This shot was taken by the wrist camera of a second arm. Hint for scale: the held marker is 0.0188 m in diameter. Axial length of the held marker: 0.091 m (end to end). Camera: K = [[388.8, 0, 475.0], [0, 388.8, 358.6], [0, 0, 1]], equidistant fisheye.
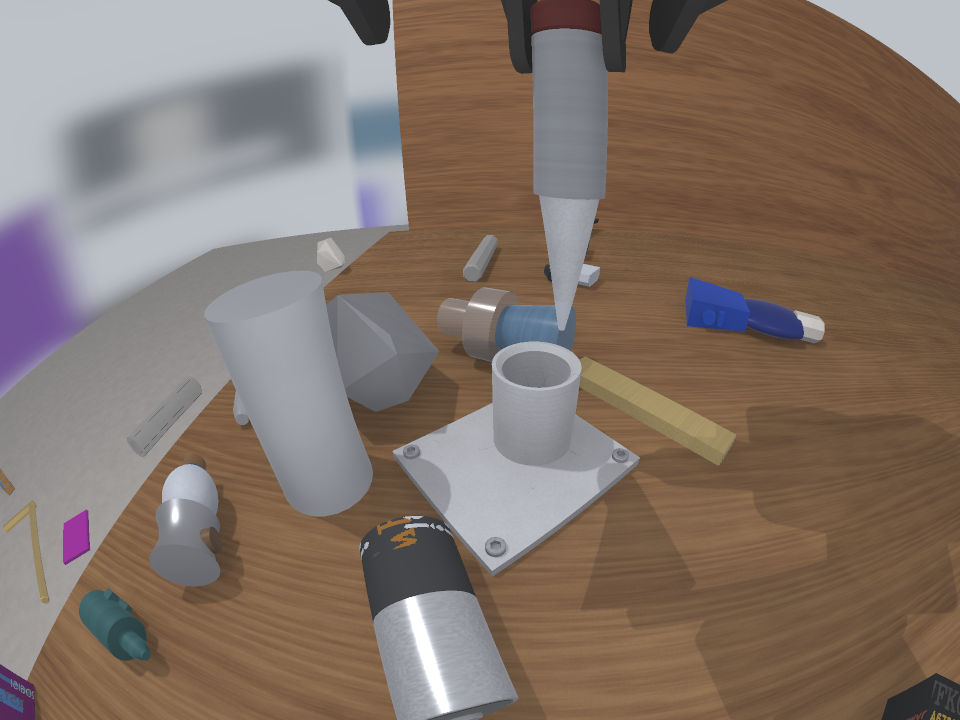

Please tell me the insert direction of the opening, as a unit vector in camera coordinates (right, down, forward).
[0.04, 0.85, 0.53]

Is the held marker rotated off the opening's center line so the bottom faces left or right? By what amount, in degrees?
1° left

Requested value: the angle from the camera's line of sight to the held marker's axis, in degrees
63

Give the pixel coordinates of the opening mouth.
[536, 363]

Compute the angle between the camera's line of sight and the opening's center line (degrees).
58

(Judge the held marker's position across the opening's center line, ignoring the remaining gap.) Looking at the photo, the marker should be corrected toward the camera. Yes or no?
No

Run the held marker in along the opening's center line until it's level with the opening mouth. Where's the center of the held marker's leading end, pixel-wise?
[558, 373]

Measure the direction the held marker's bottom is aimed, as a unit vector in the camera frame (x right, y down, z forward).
[0.03, 0.85, 0.53]

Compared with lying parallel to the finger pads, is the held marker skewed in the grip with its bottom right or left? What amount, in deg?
1° left

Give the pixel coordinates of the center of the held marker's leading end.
[561, 329]

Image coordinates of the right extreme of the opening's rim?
[571, 365]

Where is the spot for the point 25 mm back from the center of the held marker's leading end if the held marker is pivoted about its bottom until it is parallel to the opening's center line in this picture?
[565, 247]
